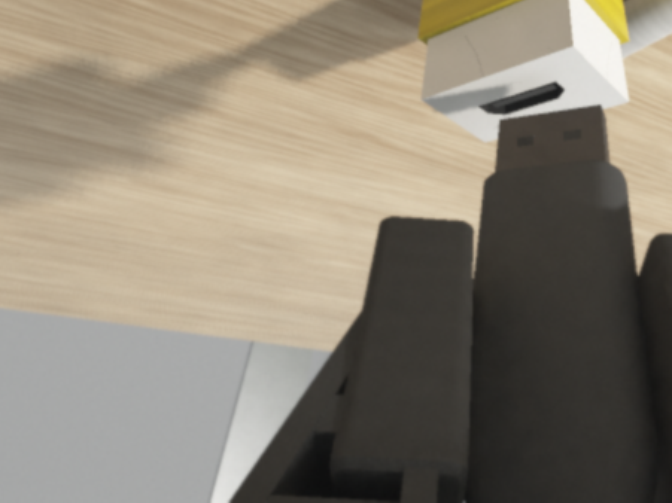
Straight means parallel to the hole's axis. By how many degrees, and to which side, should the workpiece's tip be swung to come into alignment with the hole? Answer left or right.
2.8 degrees, left

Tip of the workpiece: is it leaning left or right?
Right.

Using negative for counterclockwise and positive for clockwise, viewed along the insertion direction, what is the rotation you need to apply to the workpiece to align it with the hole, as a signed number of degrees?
-13.8°

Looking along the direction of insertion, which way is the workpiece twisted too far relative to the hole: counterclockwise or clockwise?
clockwise

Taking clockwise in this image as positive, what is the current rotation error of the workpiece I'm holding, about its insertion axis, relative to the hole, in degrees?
+13.8°

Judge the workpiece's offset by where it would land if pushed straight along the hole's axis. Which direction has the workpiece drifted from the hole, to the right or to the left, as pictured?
It has drifted to the right.

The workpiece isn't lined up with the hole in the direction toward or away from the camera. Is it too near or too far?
Too near

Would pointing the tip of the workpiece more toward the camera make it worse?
No

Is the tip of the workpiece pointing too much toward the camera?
No

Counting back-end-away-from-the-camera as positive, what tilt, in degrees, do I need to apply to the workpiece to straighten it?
8.6 degrees
